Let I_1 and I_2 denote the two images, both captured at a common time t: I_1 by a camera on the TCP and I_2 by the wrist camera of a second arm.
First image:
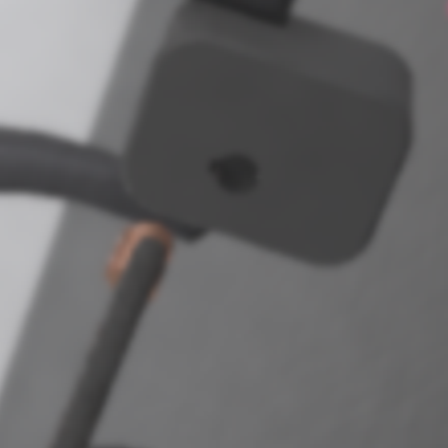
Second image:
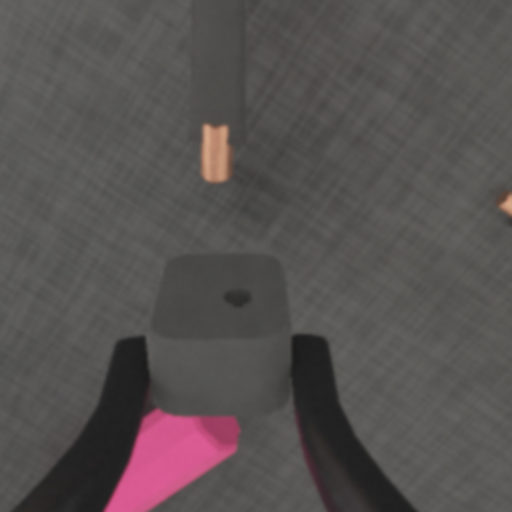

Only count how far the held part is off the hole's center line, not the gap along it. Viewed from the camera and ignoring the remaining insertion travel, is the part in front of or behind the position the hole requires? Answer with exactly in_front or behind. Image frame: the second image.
in_front
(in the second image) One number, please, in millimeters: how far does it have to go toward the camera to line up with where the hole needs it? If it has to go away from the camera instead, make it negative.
-7 mm
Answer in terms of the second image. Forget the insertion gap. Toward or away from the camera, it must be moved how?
Away from the camera
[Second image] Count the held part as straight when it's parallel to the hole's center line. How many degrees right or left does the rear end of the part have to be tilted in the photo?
3° left.
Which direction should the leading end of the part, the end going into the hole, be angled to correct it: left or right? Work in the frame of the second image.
right
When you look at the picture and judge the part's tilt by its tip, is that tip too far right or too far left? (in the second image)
The tip is too far left.
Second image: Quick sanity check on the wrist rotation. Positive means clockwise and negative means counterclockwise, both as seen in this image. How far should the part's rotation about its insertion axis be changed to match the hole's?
-8°
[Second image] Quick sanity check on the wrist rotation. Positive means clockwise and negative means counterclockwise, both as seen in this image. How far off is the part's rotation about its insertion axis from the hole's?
8°
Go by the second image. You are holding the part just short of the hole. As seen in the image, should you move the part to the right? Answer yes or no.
Yes
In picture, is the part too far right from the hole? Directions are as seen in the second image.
No
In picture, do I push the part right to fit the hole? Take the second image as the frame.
Yes
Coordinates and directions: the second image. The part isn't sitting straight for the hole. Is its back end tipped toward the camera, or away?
Toward
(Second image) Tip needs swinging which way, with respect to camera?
Toward the camera.
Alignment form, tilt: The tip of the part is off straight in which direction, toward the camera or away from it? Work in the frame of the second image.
The tip is off straight by 2° away from the camera.
